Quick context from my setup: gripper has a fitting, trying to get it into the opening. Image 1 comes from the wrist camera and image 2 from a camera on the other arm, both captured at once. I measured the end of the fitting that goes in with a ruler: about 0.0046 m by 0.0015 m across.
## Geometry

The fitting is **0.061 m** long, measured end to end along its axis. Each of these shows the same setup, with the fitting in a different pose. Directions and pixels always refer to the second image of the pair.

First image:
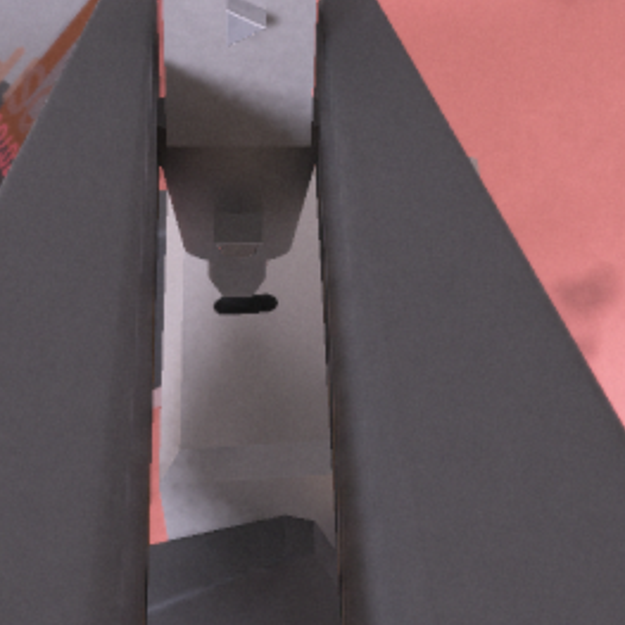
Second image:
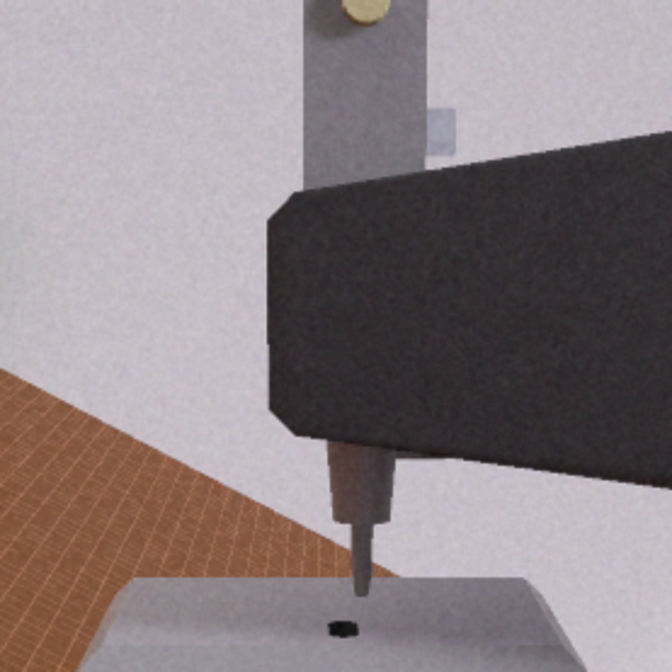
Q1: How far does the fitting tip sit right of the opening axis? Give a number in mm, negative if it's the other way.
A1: +1.2
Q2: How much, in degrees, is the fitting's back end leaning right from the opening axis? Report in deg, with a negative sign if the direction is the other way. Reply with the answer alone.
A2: 0
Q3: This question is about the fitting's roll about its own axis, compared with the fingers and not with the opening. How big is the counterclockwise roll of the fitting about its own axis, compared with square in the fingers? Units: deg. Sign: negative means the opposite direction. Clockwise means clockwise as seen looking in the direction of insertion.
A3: 0
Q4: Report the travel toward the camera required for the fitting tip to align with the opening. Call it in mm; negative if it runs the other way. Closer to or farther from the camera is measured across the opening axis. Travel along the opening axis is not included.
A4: -0.4

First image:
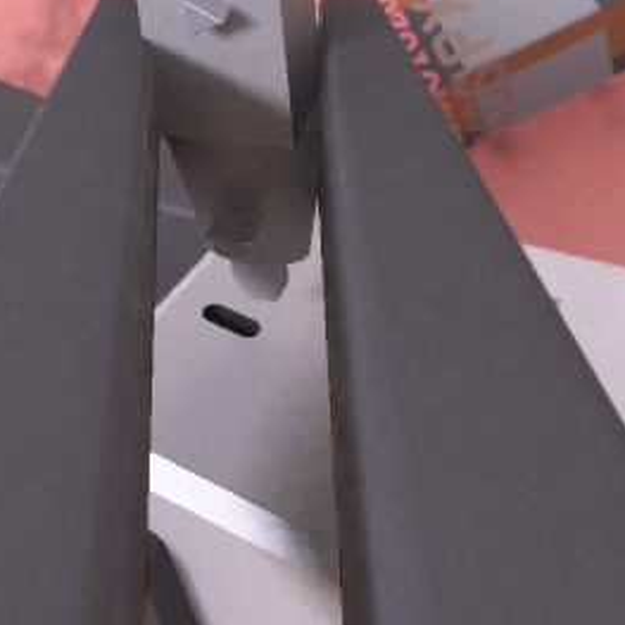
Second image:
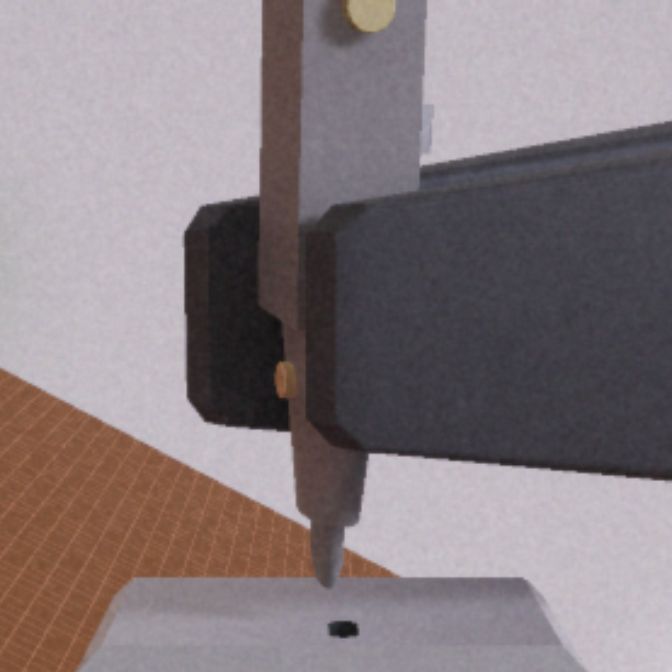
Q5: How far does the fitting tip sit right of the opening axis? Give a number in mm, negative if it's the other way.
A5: -1.3
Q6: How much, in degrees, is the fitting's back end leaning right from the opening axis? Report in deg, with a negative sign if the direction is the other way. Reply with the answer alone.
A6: +1
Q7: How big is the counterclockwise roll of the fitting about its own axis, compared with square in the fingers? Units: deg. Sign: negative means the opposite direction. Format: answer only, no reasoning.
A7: -18
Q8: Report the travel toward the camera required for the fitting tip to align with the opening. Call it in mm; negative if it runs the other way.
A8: +2.2
